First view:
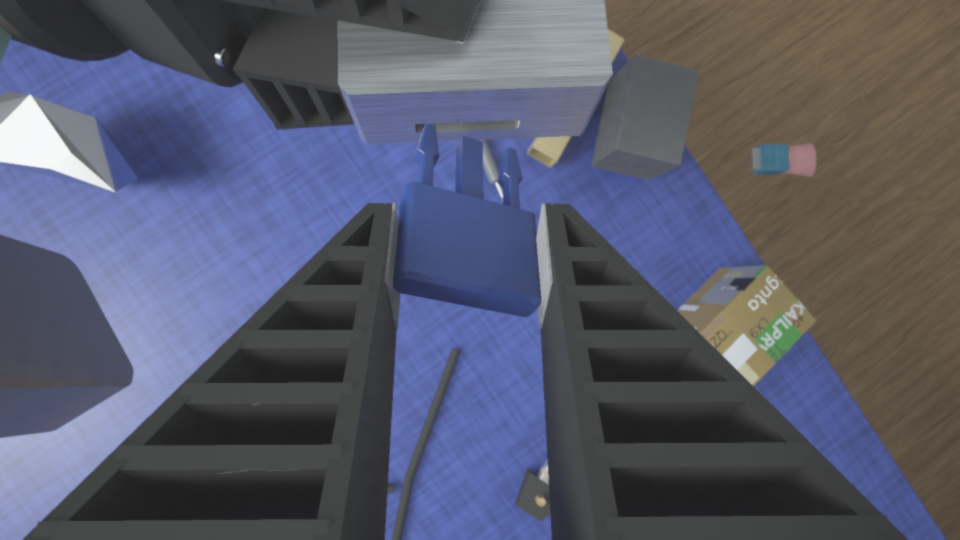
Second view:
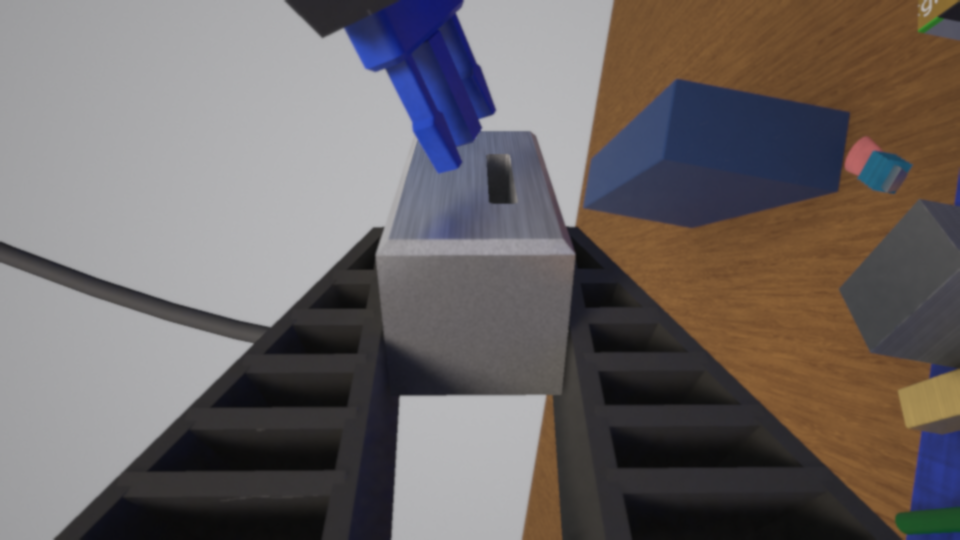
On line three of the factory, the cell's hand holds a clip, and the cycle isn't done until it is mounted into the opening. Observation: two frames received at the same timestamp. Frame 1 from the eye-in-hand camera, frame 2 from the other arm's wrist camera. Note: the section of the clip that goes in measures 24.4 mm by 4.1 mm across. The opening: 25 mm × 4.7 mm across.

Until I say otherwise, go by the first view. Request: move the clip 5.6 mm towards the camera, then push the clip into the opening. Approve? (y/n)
No. That move goes the wrong way. Swing the clip's back end 2° right and 23° away from the camera, pivoting on its tip. Twist it 20° counterclockwise, as seen from its back end. Shift the clip 5.6 mm away from the camera. Then slide it straight in.

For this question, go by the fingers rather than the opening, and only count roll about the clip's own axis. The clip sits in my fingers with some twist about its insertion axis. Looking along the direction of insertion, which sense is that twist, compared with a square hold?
Clockwise

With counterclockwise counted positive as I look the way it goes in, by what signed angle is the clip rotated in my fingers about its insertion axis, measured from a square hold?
-21°
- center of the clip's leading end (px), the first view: (469, 143)
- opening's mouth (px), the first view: (467, 126)
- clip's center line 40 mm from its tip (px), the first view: (469, 292)
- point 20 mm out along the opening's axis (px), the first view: (471, 206)
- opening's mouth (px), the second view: (500, 176)
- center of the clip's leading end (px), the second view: (469, 139)
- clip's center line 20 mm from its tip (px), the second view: (417, 26)
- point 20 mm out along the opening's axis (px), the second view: (502, 59)
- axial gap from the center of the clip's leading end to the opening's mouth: 6.8 mm
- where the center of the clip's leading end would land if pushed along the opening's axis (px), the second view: (469, 176)
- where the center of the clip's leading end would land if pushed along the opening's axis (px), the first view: (467, 115)

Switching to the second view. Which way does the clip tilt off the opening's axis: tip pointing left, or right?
right
